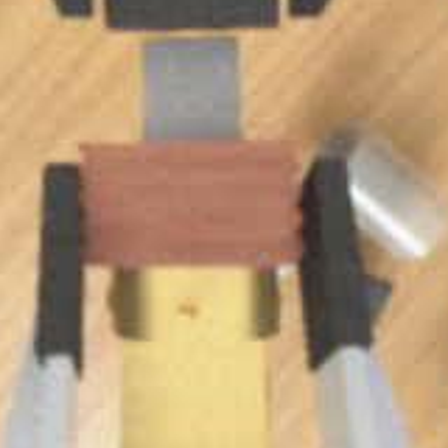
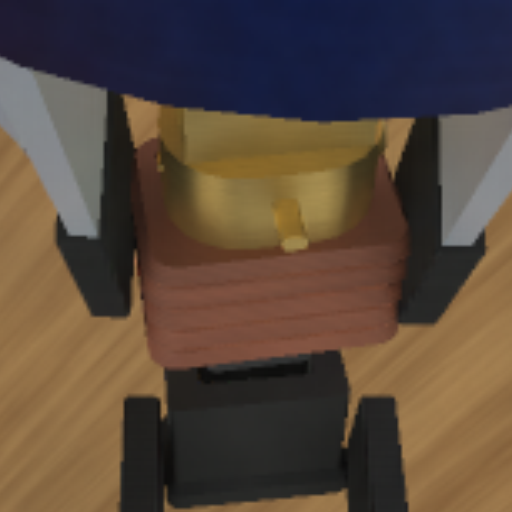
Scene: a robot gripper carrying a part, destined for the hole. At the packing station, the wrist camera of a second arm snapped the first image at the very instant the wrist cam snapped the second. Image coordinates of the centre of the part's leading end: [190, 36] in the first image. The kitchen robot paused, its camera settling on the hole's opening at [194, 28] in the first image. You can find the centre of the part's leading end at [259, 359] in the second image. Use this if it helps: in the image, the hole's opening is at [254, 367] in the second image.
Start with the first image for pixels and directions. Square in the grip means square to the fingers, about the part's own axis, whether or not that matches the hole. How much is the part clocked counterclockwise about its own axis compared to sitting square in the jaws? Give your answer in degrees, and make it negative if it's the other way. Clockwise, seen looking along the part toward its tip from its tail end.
+11
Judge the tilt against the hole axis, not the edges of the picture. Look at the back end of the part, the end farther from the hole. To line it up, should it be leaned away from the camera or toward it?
Away
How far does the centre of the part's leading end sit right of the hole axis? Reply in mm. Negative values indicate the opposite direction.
-1
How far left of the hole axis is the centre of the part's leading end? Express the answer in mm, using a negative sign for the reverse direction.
+1
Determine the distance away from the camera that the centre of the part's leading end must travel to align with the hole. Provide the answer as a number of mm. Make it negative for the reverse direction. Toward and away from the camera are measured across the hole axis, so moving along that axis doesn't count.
0
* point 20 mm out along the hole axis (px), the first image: [197, 149]
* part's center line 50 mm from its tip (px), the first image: [196, 349]
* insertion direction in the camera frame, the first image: [-0.02, -1.00, 0.05]
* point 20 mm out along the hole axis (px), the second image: [257, 272]
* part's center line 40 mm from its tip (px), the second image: [268, 160]
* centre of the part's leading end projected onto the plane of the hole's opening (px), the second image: [258, 365]
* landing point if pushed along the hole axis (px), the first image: [190, 28]
